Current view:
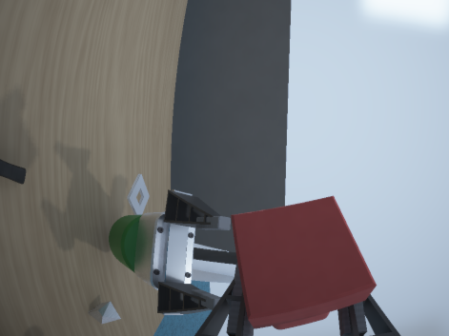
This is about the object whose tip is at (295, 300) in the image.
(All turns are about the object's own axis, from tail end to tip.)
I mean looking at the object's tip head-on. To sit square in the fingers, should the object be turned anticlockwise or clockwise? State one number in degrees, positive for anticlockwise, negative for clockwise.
+14

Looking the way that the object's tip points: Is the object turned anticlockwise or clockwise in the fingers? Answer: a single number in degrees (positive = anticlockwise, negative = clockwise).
+14
